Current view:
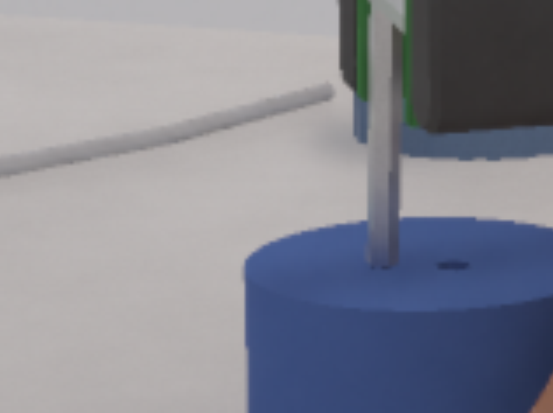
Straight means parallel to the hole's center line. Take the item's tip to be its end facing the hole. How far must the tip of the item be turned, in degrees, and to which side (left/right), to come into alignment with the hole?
2 degrees, right
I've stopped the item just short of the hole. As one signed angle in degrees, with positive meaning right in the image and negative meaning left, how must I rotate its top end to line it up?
-2°
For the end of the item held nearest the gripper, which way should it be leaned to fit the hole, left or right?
left
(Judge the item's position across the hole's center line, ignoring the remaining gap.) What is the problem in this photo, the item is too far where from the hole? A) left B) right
A
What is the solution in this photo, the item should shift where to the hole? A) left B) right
B
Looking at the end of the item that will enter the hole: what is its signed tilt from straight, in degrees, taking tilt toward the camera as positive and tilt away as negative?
-8°
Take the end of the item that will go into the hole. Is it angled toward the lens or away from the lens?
Away from the lens
